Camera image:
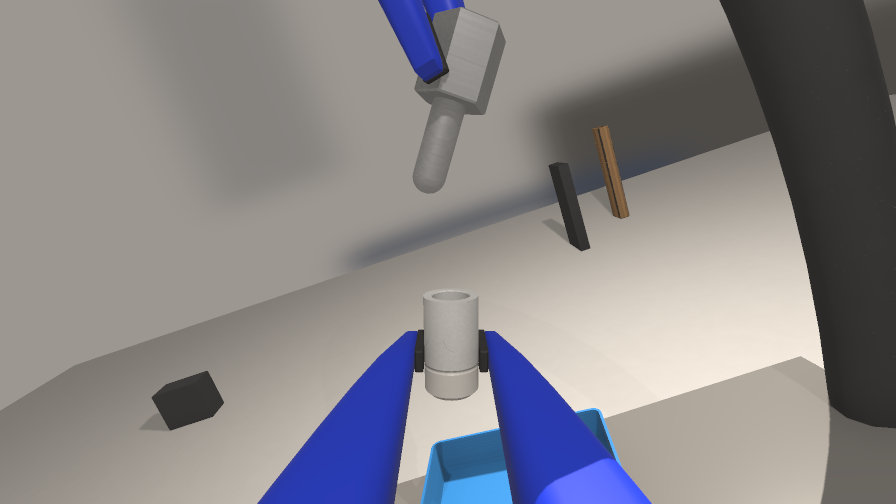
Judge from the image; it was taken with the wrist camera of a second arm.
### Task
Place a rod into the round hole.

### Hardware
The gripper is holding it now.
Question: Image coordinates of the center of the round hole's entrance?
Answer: (450, 295)
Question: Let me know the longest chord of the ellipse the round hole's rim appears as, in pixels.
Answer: 37
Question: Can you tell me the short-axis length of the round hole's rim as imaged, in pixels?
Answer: 10
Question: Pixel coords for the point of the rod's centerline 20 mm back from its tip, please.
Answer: (444, 120)
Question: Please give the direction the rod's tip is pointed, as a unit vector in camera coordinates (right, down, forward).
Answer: [-0.28, 0.96, 0.08]
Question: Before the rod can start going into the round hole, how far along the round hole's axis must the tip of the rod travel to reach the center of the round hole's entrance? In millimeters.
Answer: 29.5 mm
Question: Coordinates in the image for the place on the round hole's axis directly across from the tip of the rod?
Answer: (449, 192)
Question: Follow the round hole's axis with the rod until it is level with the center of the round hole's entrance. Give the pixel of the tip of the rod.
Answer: (426, 297)
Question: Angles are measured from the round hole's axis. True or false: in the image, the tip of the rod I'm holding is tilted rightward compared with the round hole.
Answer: False
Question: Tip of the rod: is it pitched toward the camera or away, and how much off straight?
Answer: Toward, 4°
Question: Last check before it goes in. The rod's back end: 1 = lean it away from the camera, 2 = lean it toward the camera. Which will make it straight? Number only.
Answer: 2
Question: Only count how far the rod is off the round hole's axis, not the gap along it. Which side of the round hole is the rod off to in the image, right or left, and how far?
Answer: Left, 6.8 mm
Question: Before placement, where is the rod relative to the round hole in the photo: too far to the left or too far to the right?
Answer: It's too far to the left.
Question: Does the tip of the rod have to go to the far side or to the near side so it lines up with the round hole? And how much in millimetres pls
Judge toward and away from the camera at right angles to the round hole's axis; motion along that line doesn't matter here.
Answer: 2.5 mm to the far side
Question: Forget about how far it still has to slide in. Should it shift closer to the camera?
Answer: No
